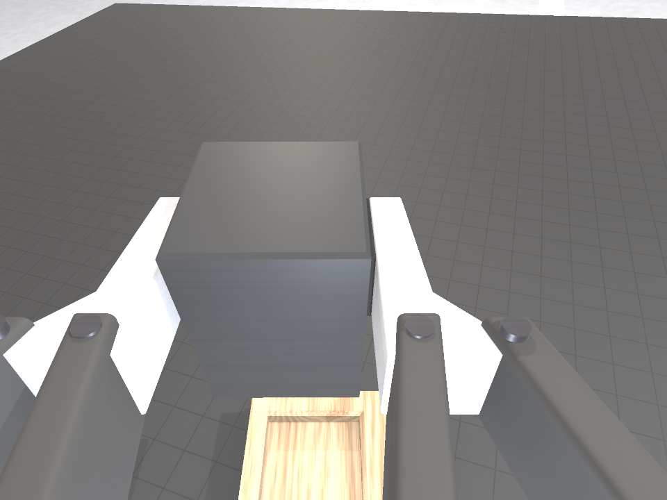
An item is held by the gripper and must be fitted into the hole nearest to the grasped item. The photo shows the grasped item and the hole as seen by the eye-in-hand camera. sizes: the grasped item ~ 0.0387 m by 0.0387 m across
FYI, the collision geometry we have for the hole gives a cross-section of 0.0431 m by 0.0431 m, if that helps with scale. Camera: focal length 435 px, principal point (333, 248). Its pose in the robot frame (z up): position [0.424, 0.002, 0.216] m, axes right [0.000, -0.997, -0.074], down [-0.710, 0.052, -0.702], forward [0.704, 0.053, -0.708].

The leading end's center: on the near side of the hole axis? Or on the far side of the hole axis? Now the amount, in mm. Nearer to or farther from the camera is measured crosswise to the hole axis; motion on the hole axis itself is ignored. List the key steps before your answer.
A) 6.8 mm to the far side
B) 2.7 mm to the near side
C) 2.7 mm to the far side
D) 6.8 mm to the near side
Leading end at (291, 337), hole at (311, 463)
Gap along the axis ≈ 86.8 mm
Pushed straight in, it lands at (305, 447)
Its miss has a component of 16.3 px to the far side
Scale that way ≈ 2.38 px/mm
Offset = 16.3 / 2.38 = 6.8 mm
So: A

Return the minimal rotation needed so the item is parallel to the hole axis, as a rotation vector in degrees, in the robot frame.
[0, 0, 0]

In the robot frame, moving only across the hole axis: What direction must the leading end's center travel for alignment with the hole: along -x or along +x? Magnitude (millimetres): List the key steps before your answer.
Move right ≈ 2.1 mm, along [0.15, -0.99, -0.07]
Move to the far side ≈ -6.9 mm, along [0.99, 0.15, 0.01]
x: 2.1 × 0.15 + -6.9 × 0.99 = -6.5 mm
So: 6.5 mm -x

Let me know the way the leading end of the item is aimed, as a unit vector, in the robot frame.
[0.00, 0.07, -1.00]

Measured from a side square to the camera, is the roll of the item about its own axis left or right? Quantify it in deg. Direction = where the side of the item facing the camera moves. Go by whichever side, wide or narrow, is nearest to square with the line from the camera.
10 degrees left

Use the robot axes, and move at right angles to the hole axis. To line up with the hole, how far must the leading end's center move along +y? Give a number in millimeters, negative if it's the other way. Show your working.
Move right ≈ 2.1 mm, along [0.15, -0.99, -0.07]
Move to the far side ≈ -6.9 mm, along [0.99, 0.15, 0.01]
y: 2.1 × -0.99 + -6.9 × 0.15 = -3.1 mm
So: -3.1

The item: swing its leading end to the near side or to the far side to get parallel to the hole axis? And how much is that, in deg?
0 degrees

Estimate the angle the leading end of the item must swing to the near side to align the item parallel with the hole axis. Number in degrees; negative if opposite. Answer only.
0
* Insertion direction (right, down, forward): [0.00, 0.70, 0.71]
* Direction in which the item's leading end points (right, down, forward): [0.00, 0.70, 0.71]
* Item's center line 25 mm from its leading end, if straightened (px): (285, 283)
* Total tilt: 0 degrees
